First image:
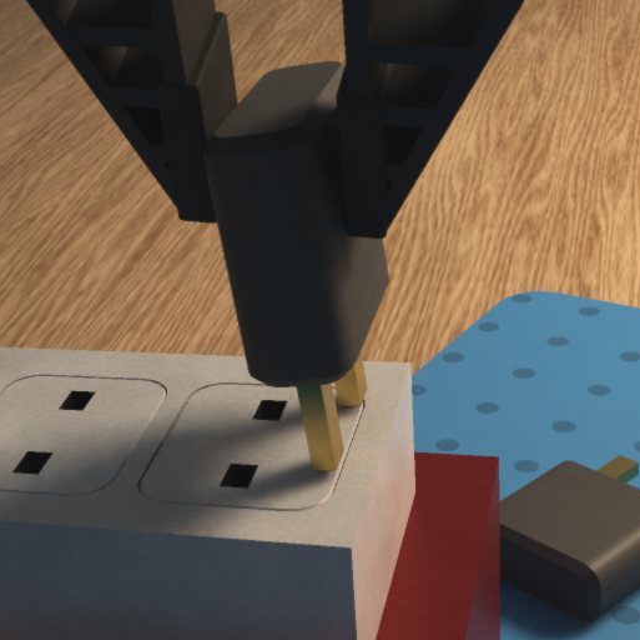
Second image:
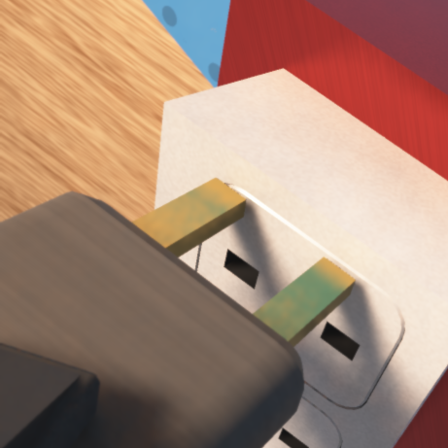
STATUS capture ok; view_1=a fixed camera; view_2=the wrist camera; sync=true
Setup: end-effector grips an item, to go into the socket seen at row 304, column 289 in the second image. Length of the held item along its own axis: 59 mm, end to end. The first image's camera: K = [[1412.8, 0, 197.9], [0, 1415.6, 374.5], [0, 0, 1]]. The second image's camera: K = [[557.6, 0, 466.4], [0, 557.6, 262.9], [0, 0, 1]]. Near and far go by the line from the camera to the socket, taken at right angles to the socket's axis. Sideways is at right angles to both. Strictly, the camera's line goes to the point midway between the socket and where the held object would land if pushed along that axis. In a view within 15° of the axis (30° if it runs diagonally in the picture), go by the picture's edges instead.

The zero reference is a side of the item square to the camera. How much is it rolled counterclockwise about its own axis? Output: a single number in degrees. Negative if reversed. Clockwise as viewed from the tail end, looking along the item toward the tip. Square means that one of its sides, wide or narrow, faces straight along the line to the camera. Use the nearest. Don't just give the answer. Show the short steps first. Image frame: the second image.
Across its tip, its midline runs from [217, 184] to [354, 285]
Square to the camera, that would run from [227, 160] to [339, 303]
So it's rolled about 27° counterclockwise
Final answer: 27
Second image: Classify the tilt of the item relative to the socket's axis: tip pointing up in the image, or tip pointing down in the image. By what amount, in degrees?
2° up
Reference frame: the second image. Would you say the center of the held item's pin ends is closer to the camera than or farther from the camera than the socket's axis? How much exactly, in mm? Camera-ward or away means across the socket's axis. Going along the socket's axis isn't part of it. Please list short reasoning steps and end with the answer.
The second image: tip at [285, 234], socket at [289, 304]
The first image: tip at [341, 430], socket at [255, 441]
Let g be the gap along the axis, d the offset away from the second image's camera, and s the offset downward in the second image
s ≈ -9.9 mm
In the second image it looks -6.5 mm out along the axis: 0.81 g + 0.59 d + 0.04 s = -6.5
In the first image it looks 14.9 mm across the axis (right is positive): -0.75 d - 0.66 s = 14.9
Solving: g = 0.6 mm, d = -11.2 mm
Final answer: 11.2 mm closer
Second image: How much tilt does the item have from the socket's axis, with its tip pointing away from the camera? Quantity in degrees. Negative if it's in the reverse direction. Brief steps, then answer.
If it were straight, the item would be seen about 50° from end-on
It's seen about 56° from end-on
Its tail end leans 56 - 50 = 6° farther from the camera, so its tip points closer to the camera
Final answer: -6
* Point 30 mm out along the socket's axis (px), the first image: [239, 281]
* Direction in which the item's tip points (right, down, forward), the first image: [0.20, 0.89, 0.41]
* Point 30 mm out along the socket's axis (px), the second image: [142, 421]
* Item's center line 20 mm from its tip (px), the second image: [182, 307]
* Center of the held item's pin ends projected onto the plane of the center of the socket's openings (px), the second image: [287, 233]
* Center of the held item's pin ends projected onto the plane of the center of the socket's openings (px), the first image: [342, 432]
